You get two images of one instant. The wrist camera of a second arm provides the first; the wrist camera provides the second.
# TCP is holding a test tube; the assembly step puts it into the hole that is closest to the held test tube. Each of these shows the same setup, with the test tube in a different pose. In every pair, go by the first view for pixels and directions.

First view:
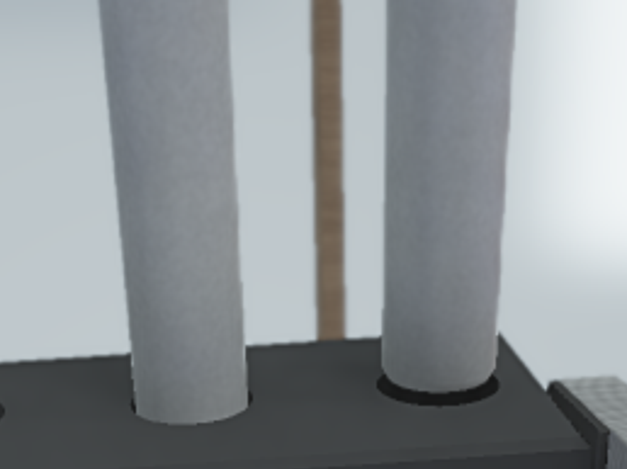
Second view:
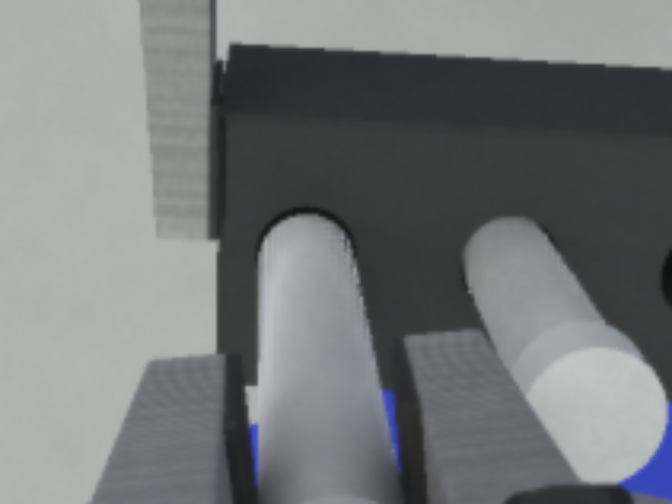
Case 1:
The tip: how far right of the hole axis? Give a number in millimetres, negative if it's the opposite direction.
0.0
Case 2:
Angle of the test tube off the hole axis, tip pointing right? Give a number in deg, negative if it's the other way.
0
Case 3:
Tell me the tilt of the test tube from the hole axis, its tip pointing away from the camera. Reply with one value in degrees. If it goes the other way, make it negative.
0
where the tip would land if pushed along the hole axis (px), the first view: (437, 383)

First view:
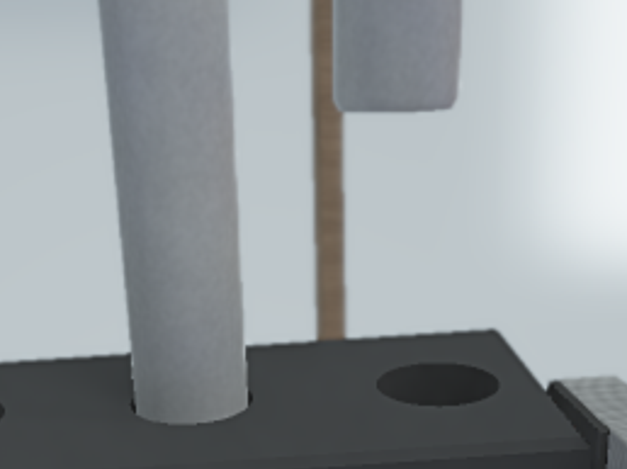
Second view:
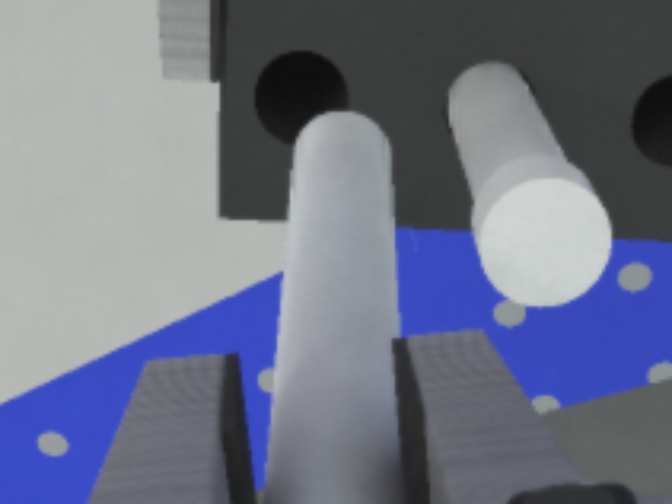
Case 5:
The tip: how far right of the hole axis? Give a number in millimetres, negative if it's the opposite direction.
-4.4
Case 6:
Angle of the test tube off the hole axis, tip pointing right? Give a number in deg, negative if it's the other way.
0
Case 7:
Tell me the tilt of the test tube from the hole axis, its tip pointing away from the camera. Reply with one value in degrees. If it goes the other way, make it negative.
-5
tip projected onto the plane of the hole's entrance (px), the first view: (391, 387)

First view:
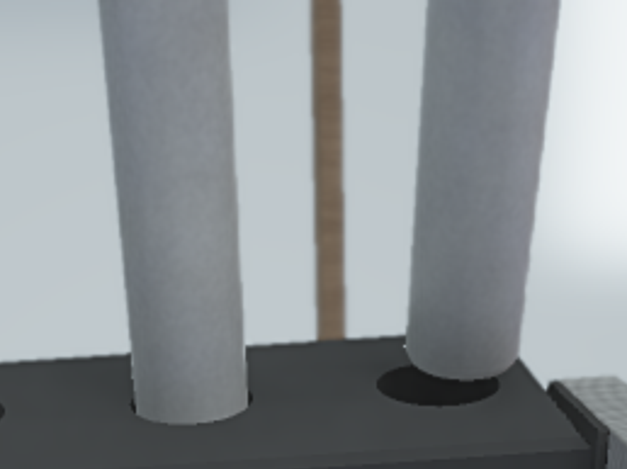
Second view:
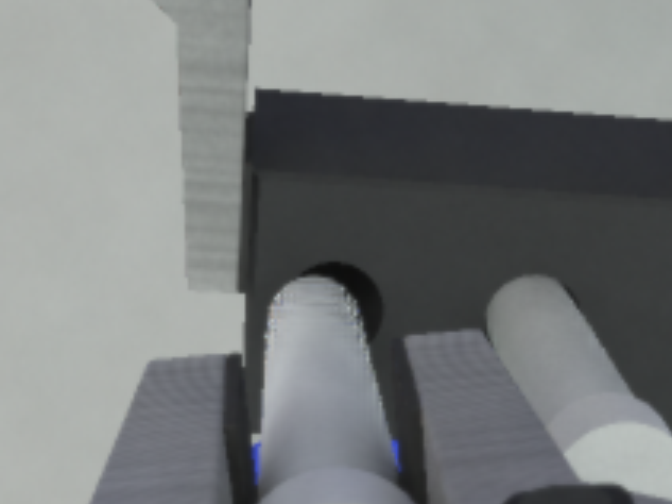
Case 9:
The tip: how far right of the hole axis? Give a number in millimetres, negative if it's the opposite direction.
2.1
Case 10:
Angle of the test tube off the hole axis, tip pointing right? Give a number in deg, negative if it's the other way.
-2
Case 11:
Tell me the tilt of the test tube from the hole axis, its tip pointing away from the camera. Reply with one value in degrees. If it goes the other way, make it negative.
5
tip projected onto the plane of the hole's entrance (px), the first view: (460, 379)

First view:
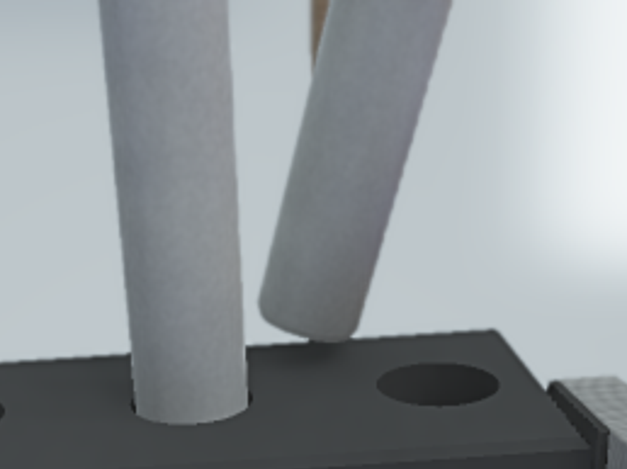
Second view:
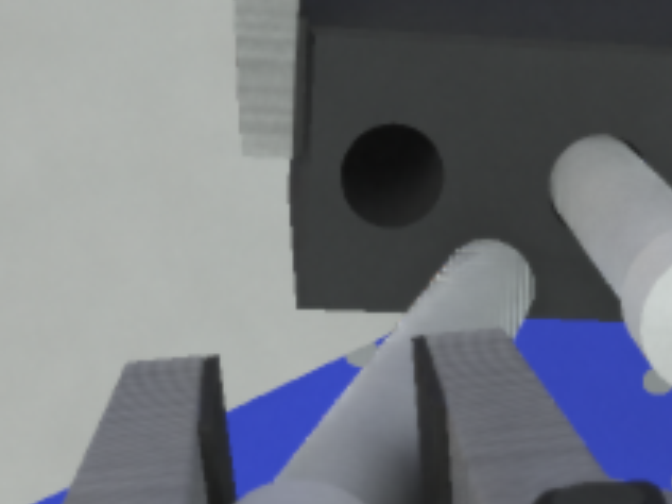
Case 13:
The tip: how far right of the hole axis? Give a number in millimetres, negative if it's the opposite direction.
-13.1
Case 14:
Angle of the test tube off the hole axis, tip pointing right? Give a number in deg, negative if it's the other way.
-16
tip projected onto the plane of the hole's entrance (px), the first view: (306, 353)

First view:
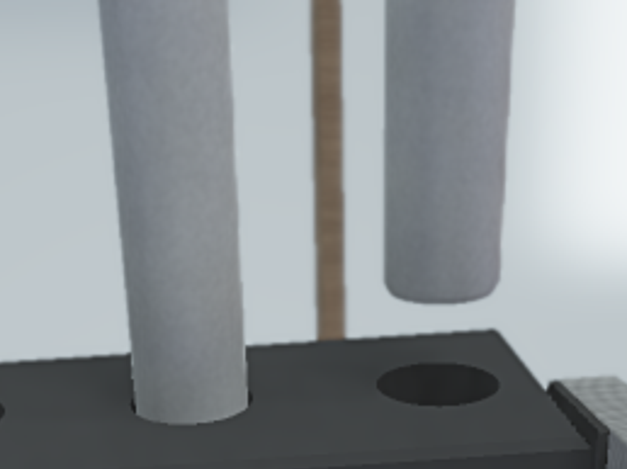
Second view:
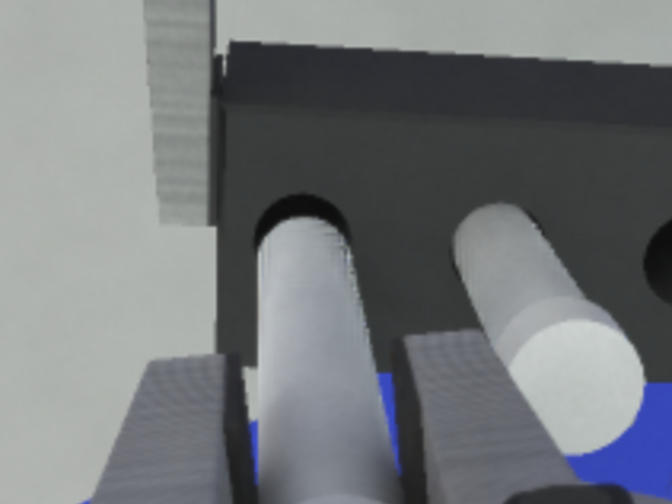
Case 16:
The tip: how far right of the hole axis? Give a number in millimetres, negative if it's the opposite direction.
0.0
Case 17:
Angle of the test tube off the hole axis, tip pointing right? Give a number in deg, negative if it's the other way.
0
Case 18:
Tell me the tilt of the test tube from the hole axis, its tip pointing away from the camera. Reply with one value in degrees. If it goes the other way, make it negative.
0
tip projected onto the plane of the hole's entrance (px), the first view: (437, 383)

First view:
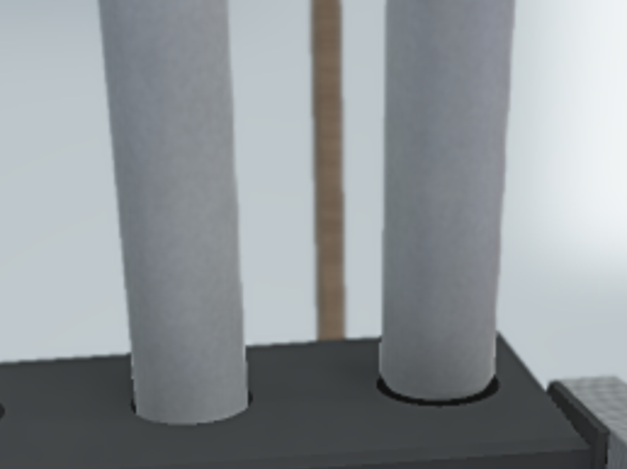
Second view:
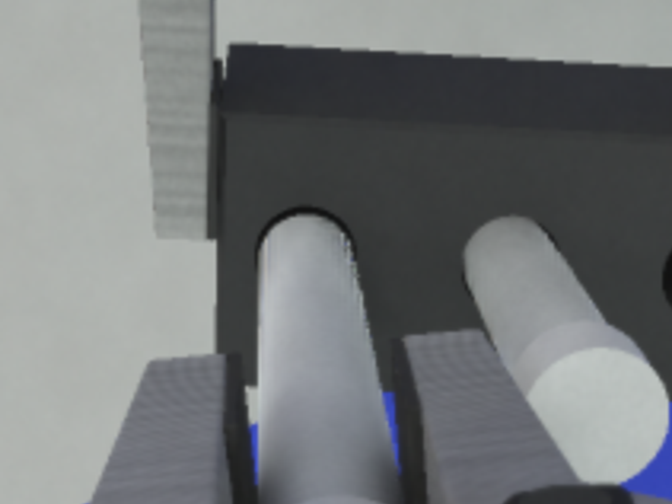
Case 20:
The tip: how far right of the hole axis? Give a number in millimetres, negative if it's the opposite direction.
-0.1
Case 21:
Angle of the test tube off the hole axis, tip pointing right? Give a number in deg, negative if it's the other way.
0
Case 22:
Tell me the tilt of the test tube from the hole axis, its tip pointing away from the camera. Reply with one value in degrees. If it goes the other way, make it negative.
0
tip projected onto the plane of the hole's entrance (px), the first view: (436, 382)
